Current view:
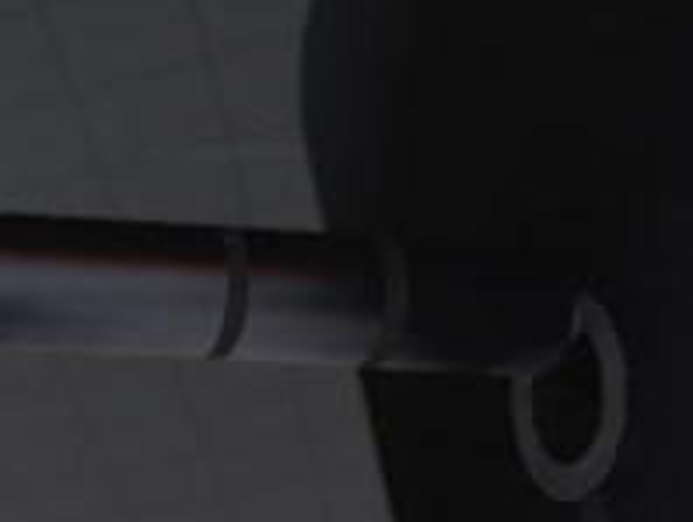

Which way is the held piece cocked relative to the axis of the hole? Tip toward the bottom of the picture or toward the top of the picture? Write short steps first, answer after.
Tip at [555, 311]
20 mm back along its center line: [151, 288]
If it were straight, that would be at [145, 302]
The difference has a component of 14.3 px toward the top of the picture
At about 21.0 px/mm, that's 14.3 / 21.0 = 0.7 mm
Its tail end leans asin(0.7 / 20) = 2° that way, so its tip points toward the bottom of the picture
Final answer: Down
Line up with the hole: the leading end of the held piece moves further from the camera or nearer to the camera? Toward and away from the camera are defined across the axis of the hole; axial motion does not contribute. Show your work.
Tip at [555, 311], hole at [566, 394]
Gap along the axis ≈ 1.3 mm
Pushed straight in, it lands at [582, 312]
Its miss has a component of 14.0 px nearer to the camera
Scale that way ≈ 10.86 px/mm
Offset = 14.0 / 10.86 = 1.3 mm
Final answer: Further
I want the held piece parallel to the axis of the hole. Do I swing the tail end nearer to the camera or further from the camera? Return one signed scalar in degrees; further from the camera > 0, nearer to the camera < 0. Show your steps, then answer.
If it were straight, the held piece would be seen about 62° from end-on
It's seen about 60° from end-on
Its tail end leans 62 - 60 = 2° nearer to the camera, so its tip points further from the camera
Final answer: 2
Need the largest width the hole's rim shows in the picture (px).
142
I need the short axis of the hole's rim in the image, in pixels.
74
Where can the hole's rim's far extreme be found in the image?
[530, 392]
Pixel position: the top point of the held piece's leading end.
[558, 265]
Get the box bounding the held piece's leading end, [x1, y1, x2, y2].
[530, 265, 582, 357]
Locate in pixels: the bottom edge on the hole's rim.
[564, 465]
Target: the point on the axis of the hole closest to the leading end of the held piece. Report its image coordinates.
[539, 394]
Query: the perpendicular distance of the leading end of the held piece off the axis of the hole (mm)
4.2
